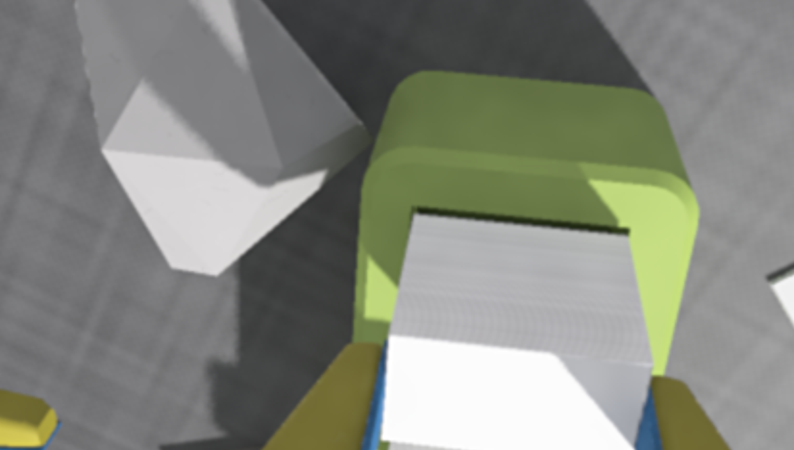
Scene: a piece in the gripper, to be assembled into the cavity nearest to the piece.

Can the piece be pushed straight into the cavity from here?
Yes. It's lined up and straight, so slide it straight in.

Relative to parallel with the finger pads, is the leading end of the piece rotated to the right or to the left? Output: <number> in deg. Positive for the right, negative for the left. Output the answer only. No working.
0
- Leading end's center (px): (513, 271)
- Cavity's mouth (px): (513, 266)
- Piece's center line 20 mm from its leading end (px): (512, 337)
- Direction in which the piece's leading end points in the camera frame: [0.13, -0.48, 0.86]
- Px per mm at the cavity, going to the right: 6.6
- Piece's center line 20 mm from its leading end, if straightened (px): (512, 337)
